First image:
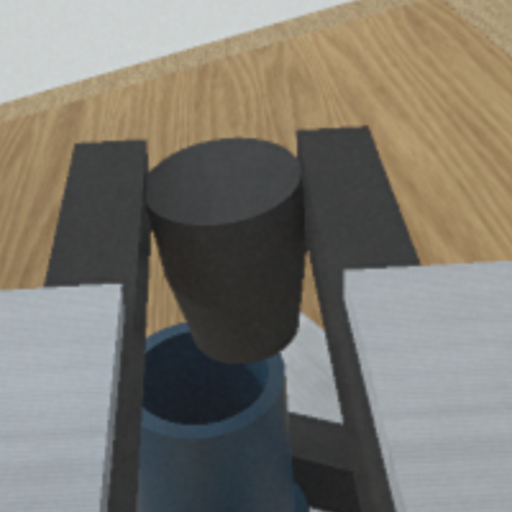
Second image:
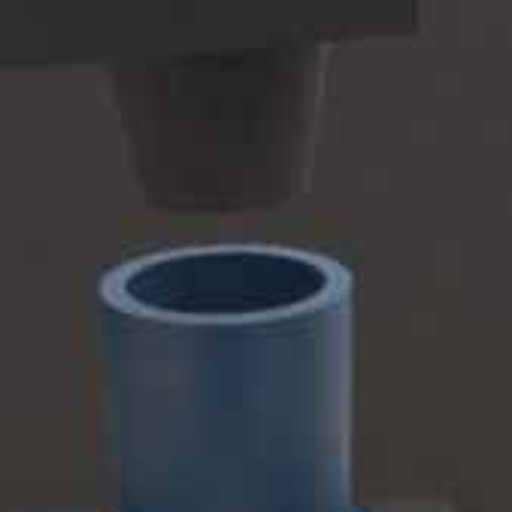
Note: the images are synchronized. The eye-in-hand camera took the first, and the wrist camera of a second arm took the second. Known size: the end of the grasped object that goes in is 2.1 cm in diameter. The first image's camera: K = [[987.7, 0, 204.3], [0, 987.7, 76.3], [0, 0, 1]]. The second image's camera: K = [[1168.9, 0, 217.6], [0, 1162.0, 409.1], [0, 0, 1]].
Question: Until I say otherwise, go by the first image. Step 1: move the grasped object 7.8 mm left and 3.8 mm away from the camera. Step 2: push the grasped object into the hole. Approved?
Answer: Not yet. Swing the grasped object's tail end 4 degrees right, pivoting on its leading end. Then make that move, and push it straight in.
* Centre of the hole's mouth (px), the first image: (200, 374)
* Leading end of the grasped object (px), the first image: (246, 326)
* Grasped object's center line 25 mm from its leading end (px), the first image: (222, 186)
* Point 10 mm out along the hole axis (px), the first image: (194, 323)
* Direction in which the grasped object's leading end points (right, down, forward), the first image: [0.15, 0.89, 0.43]
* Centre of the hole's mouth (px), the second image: (225, 281)
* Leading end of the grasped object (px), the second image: (226, 195)
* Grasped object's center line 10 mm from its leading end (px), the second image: (217, 90)
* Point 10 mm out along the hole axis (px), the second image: (222, 189)
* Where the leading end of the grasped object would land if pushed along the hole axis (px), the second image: (229, 307)
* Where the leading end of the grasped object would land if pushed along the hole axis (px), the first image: (251, 385)
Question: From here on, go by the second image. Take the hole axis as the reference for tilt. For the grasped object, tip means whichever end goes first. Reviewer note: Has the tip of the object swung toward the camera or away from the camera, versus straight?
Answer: The tip has swung 3° toward the camera.
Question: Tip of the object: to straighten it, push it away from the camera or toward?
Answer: Away
